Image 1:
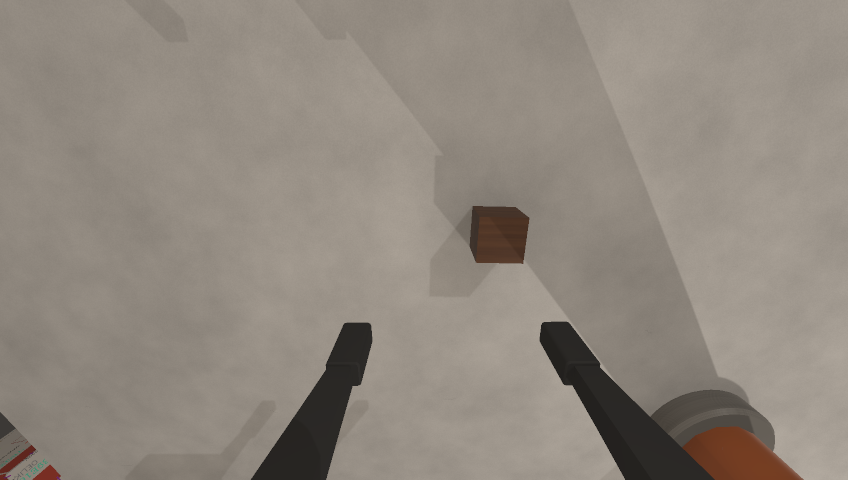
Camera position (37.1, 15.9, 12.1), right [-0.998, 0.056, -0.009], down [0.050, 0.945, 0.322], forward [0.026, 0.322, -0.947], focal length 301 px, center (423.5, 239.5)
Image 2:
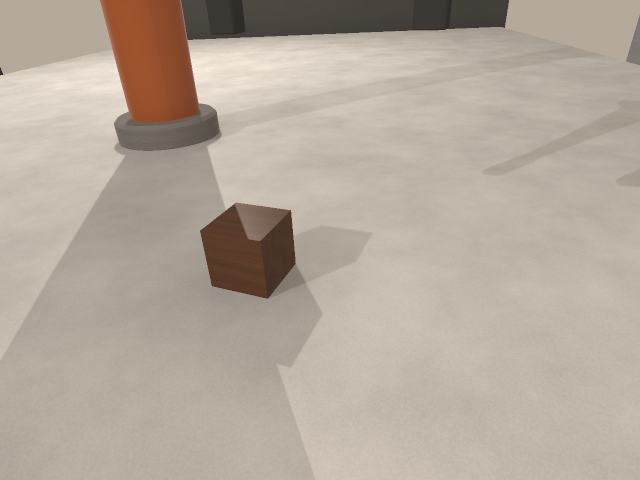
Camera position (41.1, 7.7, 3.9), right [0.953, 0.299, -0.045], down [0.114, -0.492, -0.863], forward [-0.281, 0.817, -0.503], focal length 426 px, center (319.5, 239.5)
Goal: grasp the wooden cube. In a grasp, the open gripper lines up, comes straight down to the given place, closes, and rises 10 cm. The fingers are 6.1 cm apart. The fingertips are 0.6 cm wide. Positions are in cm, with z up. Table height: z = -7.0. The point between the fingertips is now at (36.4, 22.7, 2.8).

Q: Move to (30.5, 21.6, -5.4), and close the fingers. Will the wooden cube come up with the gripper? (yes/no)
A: no

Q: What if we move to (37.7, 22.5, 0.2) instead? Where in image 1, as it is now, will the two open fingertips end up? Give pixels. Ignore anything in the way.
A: (352, 295) and (490, 294)

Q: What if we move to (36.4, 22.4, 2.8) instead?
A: (371, 327) and (540, 326)

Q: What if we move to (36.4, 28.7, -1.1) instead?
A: (396, 381) and (507, 381)

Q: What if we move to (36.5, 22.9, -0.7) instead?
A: (383, 291) and (511, 290)

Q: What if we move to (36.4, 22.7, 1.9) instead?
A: (375, 319) and (531, 318)

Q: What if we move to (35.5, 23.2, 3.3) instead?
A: (397, 354) and (570, 353)

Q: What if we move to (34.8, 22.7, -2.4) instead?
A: (420, 271) and (537, 270)

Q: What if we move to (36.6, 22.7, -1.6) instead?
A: (383, 279) and (504, 278)
